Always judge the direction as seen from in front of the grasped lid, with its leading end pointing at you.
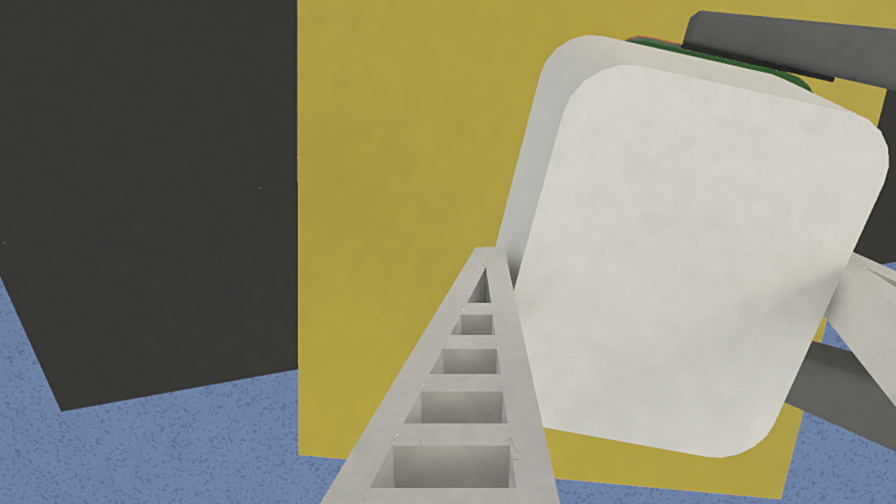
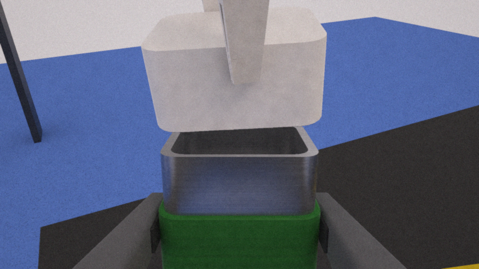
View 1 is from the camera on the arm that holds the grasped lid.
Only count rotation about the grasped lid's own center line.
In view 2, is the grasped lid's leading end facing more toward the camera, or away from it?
Away

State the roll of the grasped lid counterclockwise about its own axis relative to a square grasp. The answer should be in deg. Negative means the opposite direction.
12.2
